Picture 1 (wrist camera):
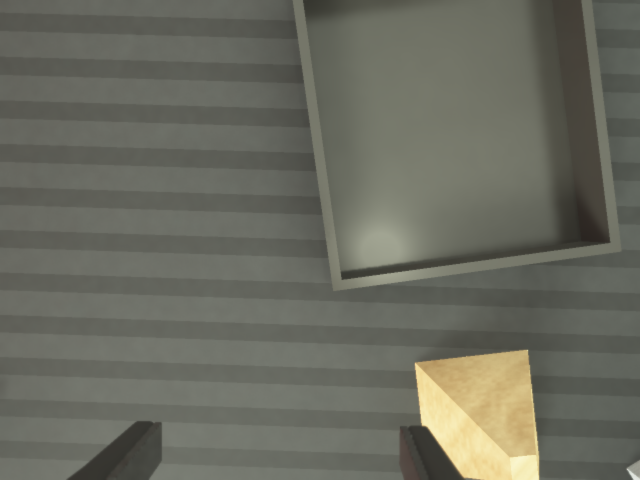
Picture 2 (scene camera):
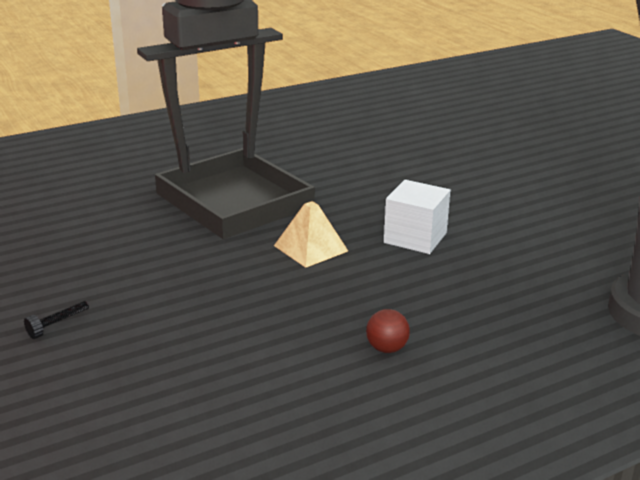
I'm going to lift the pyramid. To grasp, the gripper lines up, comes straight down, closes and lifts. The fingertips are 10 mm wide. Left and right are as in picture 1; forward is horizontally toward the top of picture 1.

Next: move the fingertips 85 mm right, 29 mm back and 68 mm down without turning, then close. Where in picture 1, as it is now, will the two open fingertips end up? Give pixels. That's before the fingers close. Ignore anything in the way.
(442, 432) and (587, 435)

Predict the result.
It's held firmly, and lifts cleanly.
